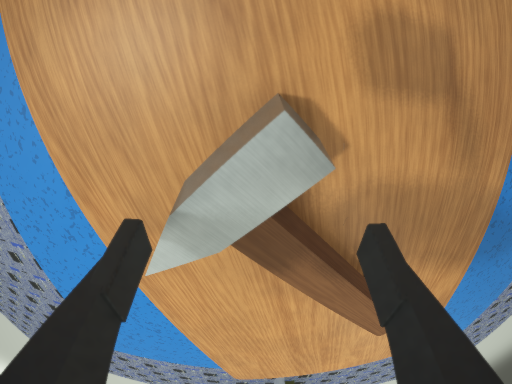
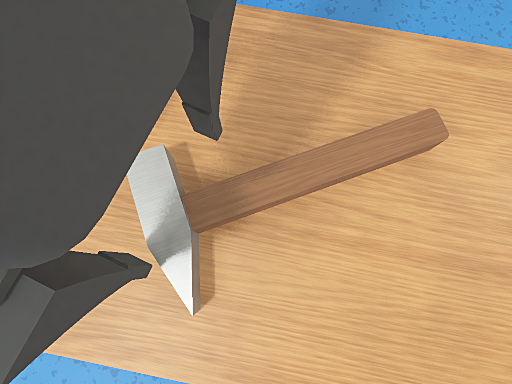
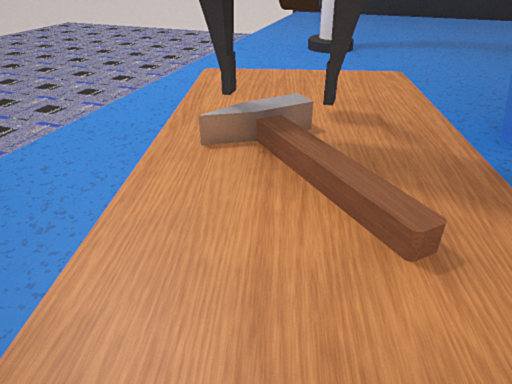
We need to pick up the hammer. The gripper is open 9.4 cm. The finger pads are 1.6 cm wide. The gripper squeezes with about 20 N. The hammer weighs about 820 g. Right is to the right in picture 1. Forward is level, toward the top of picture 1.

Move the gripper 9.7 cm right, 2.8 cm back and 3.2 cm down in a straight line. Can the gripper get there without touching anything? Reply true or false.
false
